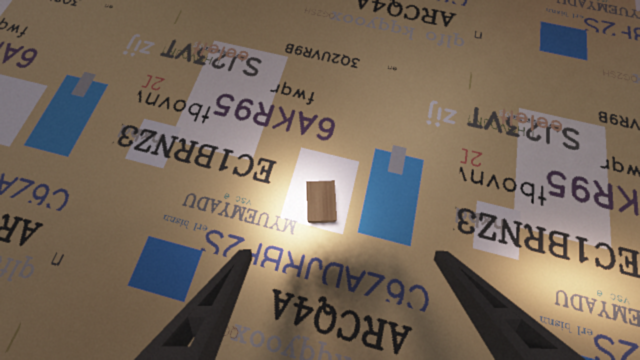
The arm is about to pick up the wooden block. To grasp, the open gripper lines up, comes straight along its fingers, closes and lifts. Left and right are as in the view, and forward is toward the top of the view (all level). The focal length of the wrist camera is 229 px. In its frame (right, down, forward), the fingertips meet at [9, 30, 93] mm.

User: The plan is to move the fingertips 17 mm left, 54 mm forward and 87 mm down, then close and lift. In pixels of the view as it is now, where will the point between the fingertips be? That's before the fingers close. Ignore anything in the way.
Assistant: [310, 178]

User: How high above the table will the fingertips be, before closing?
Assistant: 23 mm

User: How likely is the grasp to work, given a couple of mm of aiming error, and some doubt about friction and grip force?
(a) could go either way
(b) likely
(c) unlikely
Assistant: a

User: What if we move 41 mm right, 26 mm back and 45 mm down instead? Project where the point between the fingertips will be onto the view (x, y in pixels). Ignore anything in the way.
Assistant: [408, 297]
